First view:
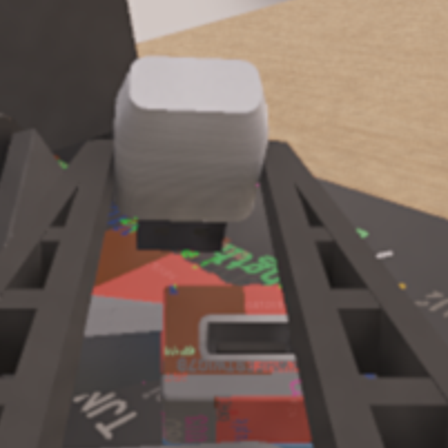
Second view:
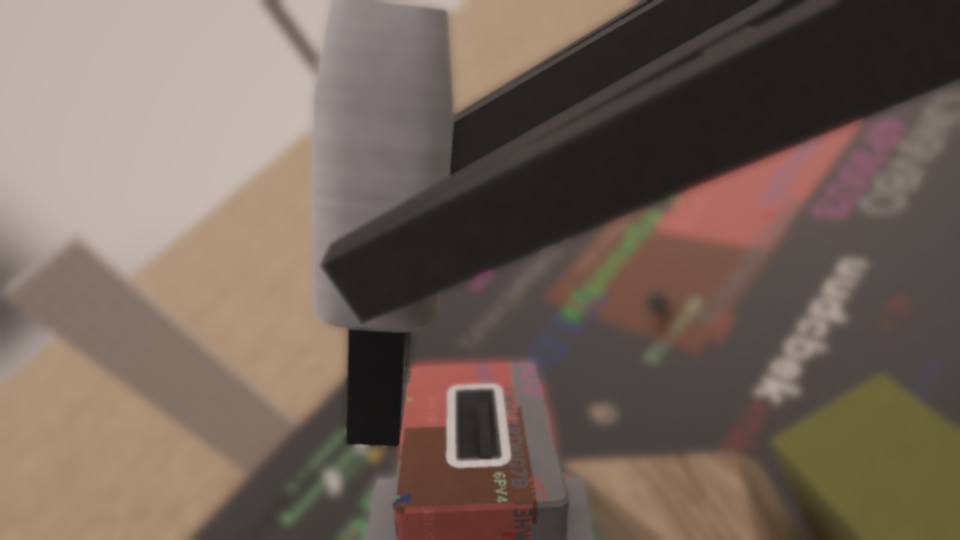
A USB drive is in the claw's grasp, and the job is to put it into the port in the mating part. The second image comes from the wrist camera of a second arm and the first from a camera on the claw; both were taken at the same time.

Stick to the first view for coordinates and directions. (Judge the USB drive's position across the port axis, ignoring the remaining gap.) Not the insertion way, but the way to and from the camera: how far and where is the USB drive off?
8.5 mm too far from the camera
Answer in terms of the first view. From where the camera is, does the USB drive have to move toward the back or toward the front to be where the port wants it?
front
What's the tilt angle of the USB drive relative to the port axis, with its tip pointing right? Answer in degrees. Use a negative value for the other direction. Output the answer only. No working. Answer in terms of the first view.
-4
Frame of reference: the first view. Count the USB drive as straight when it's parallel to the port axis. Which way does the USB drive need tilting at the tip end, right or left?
Right
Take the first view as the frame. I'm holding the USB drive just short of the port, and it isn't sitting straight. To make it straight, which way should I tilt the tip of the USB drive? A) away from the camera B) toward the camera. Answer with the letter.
B
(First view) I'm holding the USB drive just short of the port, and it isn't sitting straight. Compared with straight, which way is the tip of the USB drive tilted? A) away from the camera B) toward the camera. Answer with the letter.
A
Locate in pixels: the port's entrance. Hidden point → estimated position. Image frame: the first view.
(251,337)
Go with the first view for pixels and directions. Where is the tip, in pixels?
(179,238)
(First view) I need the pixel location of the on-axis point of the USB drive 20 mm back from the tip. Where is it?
(187,155)
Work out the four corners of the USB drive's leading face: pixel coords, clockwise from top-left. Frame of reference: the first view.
(137,222), (221,225), (222,254), (135,251)
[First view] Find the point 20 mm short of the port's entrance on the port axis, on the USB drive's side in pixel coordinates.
(259,253)
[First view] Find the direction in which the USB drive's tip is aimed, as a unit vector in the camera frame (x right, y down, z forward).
[-0.06, 0.70, 0.72]
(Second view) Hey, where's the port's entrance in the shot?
(476,421)
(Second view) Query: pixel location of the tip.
(380,405)
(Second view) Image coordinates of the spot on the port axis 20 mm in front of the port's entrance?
(473,264)
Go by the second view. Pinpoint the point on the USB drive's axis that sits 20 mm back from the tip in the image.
(389,194)
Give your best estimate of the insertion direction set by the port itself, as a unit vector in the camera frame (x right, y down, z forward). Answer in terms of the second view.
[0.02, 0.92, 0.40]
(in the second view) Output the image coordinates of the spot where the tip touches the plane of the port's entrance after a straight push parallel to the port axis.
(389,491)
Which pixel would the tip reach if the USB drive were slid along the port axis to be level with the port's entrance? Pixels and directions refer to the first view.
(179,281)
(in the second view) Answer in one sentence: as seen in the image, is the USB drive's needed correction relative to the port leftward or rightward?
Its needed correction is rightward.
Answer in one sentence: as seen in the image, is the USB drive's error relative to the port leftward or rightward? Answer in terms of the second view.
Its error is leftward.
